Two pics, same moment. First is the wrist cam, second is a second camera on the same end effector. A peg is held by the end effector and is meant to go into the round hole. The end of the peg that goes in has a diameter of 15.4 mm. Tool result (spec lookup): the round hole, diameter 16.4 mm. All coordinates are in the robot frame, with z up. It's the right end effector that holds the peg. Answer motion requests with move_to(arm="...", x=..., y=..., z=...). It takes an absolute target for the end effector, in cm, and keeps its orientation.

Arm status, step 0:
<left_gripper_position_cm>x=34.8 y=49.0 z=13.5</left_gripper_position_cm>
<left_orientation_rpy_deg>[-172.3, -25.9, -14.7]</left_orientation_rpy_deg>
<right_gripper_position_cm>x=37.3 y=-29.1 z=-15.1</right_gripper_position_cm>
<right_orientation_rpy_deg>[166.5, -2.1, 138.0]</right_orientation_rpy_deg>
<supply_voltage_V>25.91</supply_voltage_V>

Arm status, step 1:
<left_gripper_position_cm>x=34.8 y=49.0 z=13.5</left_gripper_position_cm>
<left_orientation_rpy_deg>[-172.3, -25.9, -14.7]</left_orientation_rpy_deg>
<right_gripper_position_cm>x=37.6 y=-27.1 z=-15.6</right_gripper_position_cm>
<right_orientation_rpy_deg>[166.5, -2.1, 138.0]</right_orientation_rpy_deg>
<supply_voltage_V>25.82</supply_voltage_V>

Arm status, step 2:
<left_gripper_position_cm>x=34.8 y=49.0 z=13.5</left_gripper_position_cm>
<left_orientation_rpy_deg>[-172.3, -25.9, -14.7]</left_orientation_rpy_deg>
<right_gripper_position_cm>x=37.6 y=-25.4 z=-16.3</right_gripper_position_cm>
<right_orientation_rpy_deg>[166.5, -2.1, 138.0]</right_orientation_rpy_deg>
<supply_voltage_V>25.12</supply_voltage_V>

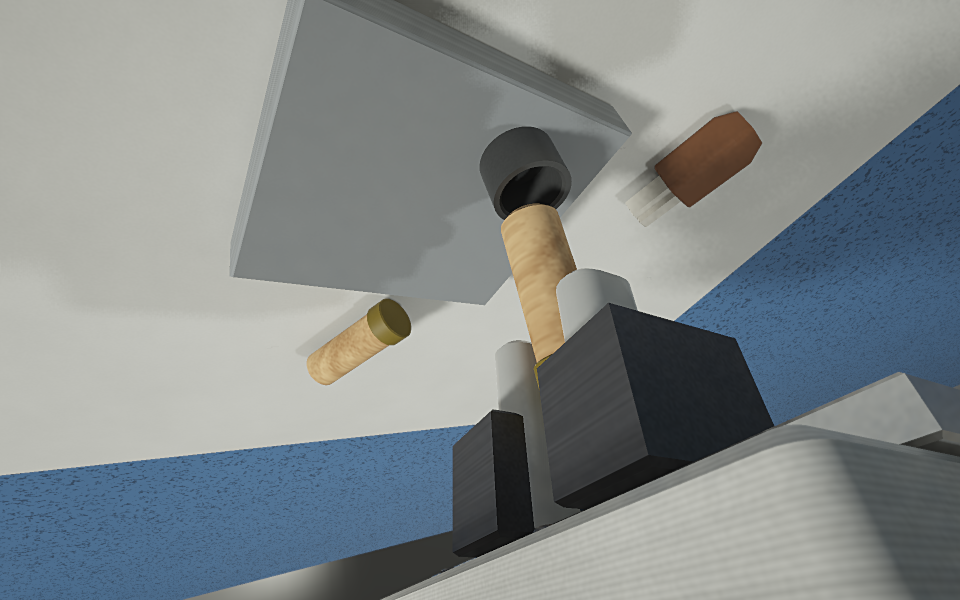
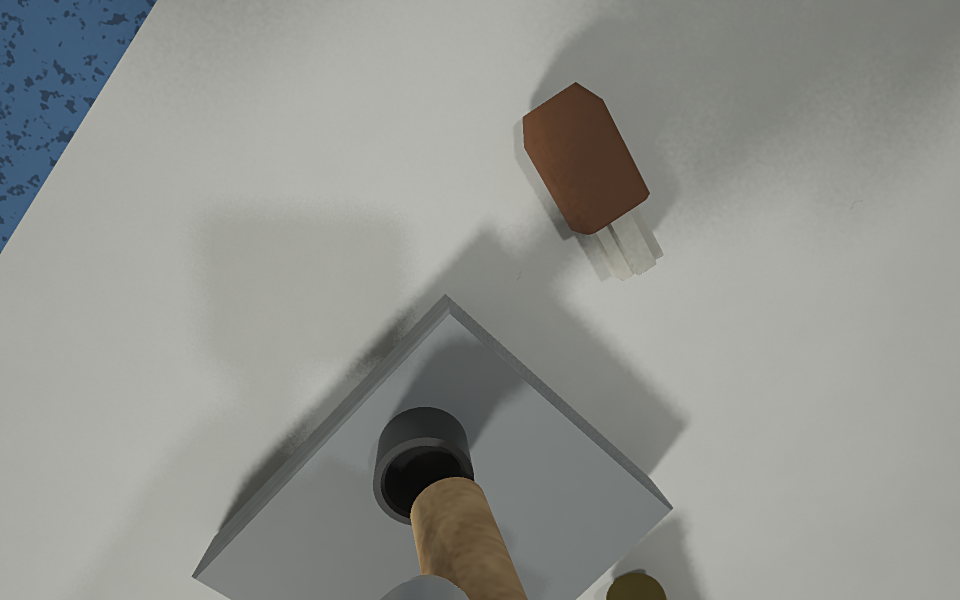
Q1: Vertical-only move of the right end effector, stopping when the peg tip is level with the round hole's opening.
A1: move_to(arm="right", x=37.6, y=-25.4, z=-16.6)
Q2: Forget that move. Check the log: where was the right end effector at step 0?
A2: x=37.3 y=-29.1 z=-15.1
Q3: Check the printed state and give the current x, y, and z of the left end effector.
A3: x=34.8 y=49.0 z=13.5
